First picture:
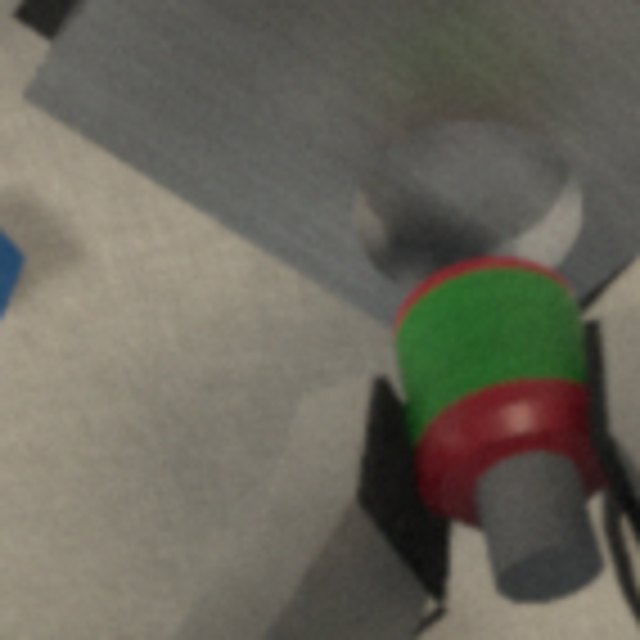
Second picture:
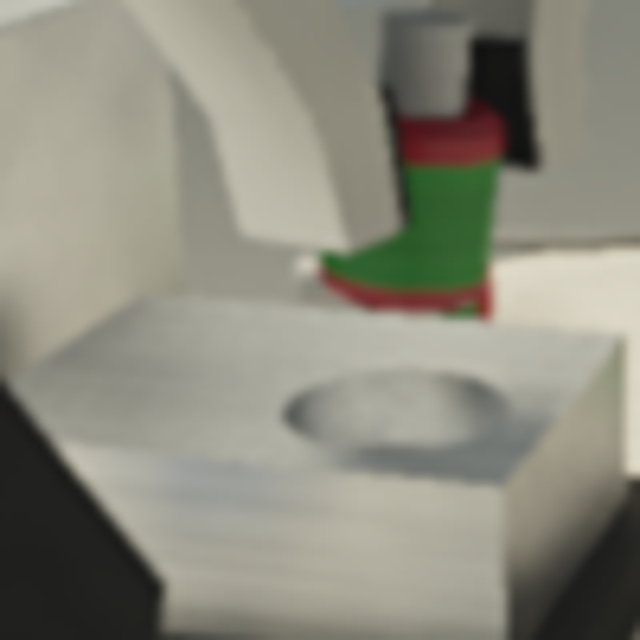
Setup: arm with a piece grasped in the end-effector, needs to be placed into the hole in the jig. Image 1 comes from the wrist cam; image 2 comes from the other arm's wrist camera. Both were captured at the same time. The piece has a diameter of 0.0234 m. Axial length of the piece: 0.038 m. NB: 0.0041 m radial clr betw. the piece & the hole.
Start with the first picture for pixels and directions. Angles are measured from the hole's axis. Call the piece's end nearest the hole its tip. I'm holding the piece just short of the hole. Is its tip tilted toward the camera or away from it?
Toward the camera.
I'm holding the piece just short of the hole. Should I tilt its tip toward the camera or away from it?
Away from the camera.
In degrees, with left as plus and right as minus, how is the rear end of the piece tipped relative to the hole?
-6°
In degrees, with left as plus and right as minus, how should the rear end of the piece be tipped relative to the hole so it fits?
+6°
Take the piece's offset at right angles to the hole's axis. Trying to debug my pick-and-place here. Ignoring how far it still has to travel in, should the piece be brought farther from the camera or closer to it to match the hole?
Closer
